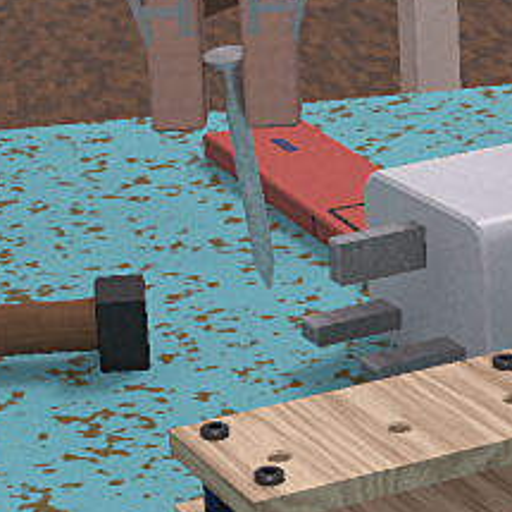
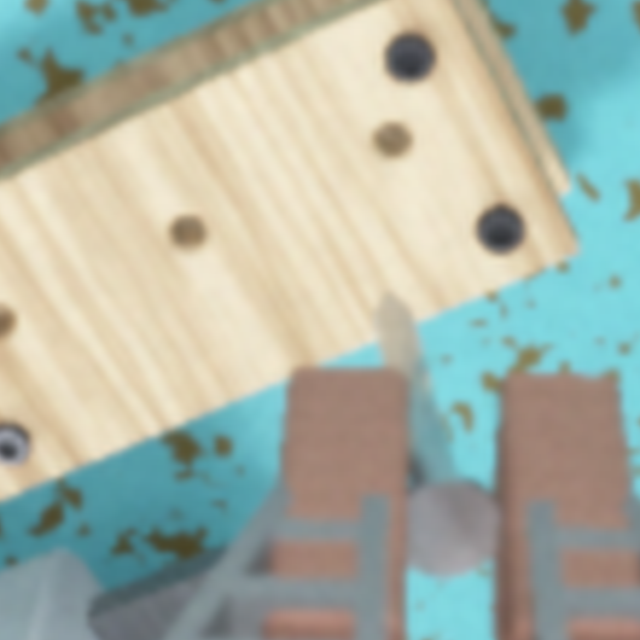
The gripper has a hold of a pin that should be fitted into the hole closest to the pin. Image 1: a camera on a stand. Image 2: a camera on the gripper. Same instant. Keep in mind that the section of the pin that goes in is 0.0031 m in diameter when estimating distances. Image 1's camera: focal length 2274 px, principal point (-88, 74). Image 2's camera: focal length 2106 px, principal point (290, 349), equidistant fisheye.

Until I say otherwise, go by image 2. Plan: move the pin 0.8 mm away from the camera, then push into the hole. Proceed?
No. That move goes the wrong way. Tilt the pin's tail end 6 deg left and 6 deg away from the camera, pivoting on its tip. Move the pin 0.8 mm towards the camera. Then slide it straight in.

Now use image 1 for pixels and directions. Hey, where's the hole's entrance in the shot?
(278, 456)

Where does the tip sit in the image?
(269, 289)

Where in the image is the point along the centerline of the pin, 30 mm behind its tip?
(235, 105)

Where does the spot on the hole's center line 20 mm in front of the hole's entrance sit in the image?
(271, 333)

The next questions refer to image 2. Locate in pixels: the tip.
(386, 292)

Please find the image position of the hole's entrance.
(392, 141)

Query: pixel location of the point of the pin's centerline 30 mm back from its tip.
(432, 469)

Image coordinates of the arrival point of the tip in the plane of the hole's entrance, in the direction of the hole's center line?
(390, 149)

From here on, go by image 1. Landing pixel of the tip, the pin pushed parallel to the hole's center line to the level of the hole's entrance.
(279, 453)
